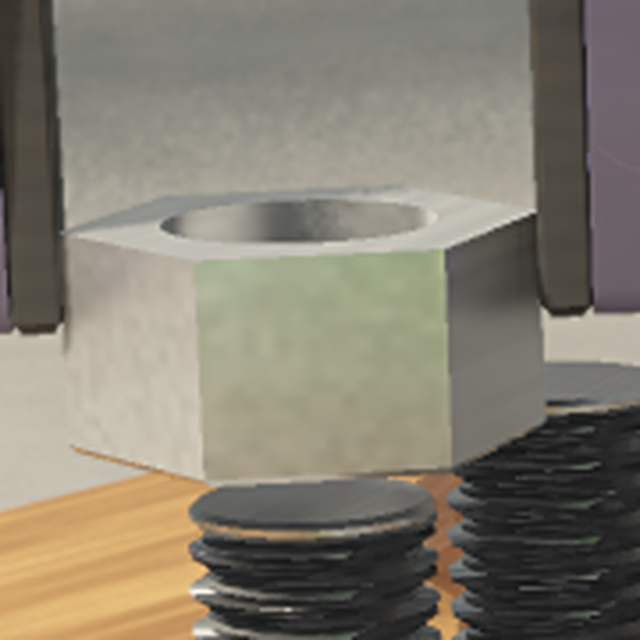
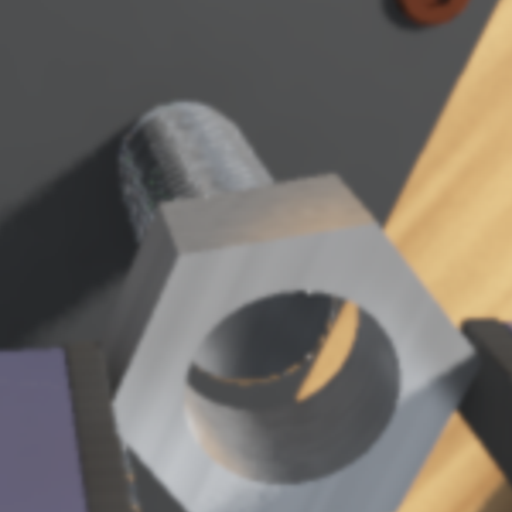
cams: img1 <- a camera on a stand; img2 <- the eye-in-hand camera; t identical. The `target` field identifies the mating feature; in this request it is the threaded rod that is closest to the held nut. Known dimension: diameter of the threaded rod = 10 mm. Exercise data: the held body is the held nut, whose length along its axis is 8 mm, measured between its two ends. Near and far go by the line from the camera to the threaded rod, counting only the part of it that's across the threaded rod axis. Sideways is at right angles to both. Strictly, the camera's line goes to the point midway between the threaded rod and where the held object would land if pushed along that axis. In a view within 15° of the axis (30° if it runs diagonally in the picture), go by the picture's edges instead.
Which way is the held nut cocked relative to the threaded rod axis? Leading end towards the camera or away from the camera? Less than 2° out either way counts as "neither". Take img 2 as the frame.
neither
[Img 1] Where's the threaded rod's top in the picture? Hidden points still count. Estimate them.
[311, 498]
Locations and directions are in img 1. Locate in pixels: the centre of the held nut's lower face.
[308, 440]
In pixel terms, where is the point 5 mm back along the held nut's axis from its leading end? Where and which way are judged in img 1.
[303, 312]
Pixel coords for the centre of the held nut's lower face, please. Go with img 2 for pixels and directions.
[259, 324]
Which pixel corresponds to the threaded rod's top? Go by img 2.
[252, 309]
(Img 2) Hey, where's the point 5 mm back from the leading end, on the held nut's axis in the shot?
[277, 361]
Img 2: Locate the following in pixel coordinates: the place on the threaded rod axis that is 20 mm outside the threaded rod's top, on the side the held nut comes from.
[337, 484]
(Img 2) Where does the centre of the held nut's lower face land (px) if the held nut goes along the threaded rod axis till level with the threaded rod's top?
[252, 309]
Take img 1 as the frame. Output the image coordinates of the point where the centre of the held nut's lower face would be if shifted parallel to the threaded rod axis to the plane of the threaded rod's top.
[311, 498]
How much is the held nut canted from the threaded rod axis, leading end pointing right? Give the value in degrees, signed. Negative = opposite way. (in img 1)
0
